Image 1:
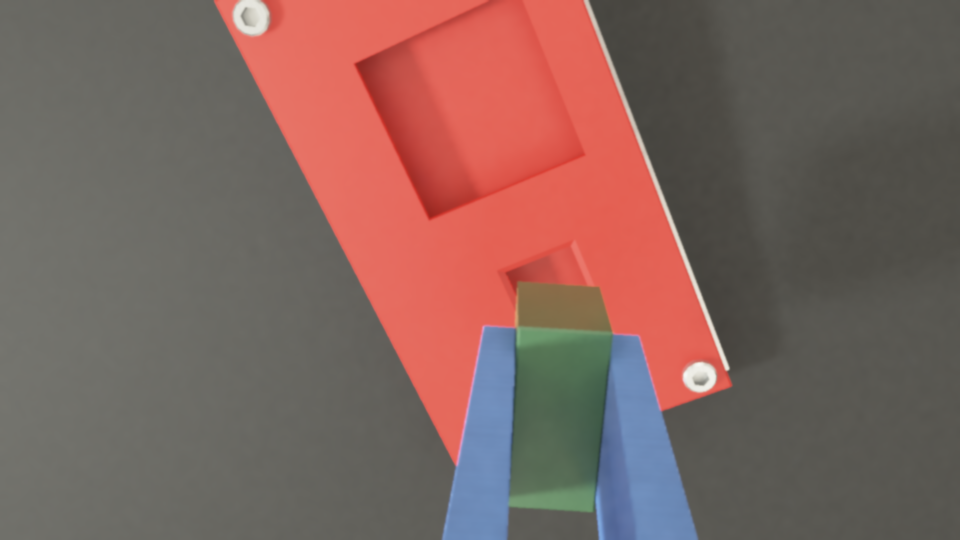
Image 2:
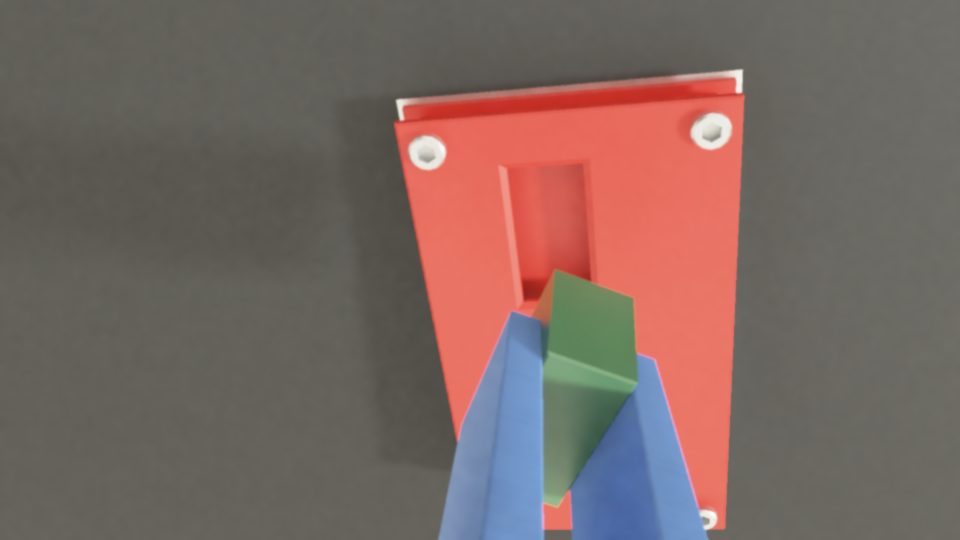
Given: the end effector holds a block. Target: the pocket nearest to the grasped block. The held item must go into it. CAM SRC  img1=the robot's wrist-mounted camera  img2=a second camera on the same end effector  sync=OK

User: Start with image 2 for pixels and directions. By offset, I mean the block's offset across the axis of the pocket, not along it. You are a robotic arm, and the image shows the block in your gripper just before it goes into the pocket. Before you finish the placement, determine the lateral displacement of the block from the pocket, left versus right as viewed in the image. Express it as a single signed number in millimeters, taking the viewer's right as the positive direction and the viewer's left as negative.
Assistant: +2.5 mm

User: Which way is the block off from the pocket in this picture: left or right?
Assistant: right

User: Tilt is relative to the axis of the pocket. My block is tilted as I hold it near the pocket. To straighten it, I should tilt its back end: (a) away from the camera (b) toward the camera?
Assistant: b

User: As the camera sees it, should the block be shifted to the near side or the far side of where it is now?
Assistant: the near side

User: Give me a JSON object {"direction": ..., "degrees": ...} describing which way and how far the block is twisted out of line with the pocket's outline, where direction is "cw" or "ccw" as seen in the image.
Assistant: {"direction": "cw", "degrees": 27}

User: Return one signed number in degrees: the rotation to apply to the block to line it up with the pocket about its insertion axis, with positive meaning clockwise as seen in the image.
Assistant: -27

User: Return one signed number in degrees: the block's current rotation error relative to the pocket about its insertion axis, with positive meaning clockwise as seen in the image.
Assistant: 27
